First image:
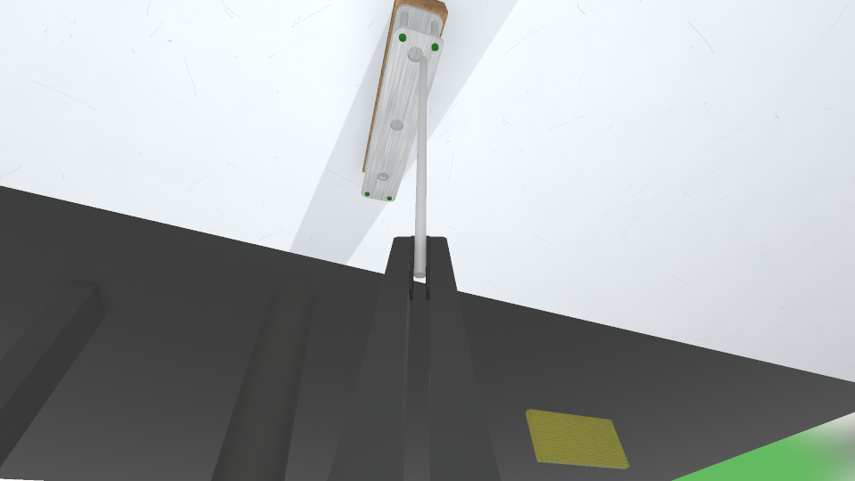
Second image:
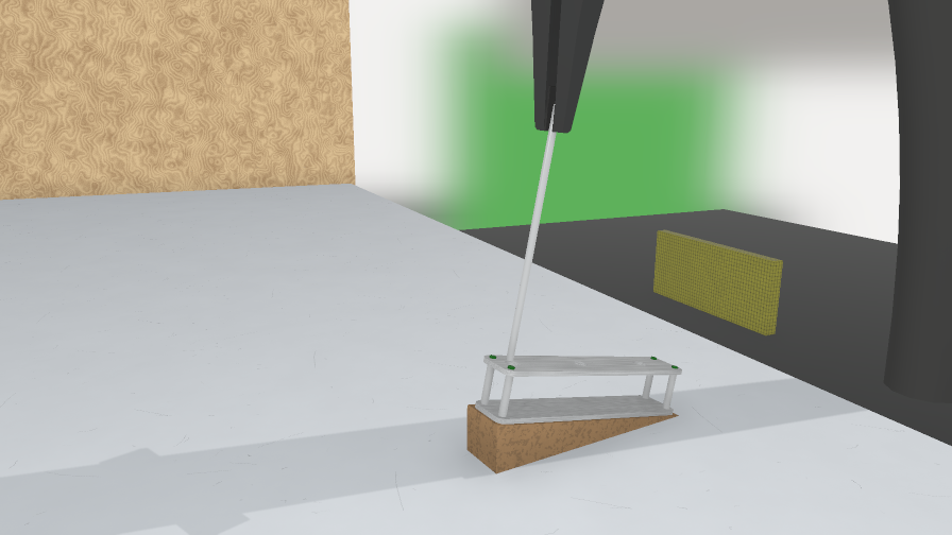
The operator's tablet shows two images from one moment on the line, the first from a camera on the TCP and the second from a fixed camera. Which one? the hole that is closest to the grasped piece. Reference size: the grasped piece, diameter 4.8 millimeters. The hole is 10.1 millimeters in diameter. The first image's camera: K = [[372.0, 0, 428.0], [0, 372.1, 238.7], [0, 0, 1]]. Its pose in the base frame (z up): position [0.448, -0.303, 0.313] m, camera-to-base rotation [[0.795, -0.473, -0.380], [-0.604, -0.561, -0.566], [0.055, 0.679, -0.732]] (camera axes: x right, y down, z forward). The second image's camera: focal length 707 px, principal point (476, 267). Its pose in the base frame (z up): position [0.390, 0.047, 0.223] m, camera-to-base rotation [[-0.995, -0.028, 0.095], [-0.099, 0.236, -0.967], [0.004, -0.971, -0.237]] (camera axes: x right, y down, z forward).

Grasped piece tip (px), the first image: (423, 59)
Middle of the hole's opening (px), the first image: (415, 54)
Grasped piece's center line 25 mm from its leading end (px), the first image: (422, 81)
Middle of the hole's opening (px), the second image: (512, 363)
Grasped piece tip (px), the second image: (509, 359)
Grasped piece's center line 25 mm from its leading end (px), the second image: (516, 321)
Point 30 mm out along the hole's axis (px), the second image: (521, 316)
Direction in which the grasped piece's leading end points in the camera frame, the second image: [-0.17, 0.98, 0.13]
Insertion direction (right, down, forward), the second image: [-0.17, 0.98, 0.13]
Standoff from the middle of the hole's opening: 0.3 mm
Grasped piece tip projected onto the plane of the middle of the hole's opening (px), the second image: (509, 360)
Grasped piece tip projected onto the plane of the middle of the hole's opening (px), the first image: (423, 59)
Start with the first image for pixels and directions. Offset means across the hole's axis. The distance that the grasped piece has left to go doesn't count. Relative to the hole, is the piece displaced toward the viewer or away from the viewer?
Away from the viewer
